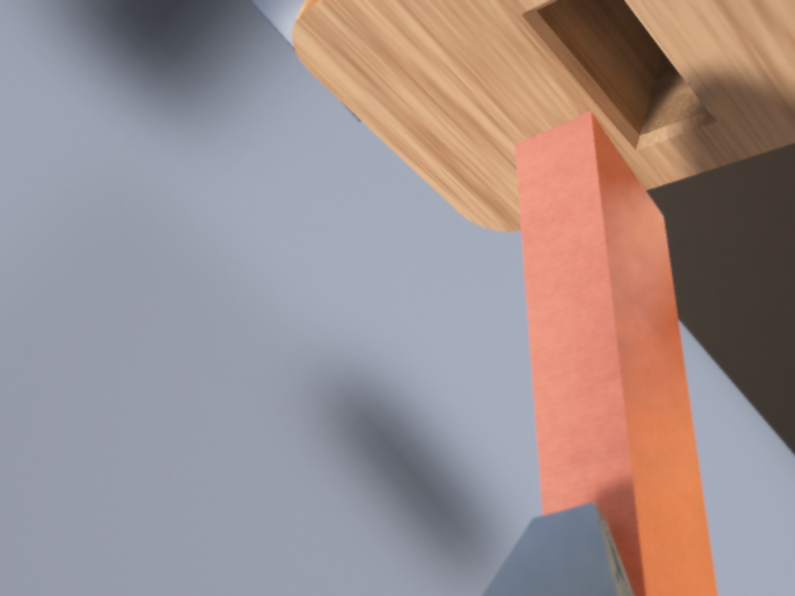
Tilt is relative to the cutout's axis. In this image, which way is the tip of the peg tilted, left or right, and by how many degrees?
Left, 17.4 degrees
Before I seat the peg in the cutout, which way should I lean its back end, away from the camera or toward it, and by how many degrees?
Away from the camera, by 3.2 degrees.
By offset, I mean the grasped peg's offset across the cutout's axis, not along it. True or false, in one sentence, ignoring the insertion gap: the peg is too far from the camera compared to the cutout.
True, it is too far from the camera.
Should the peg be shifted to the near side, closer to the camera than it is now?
Yes
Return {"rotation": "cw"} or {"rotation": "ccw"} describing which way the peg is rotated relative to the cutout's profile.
{"rotation": "cw"}
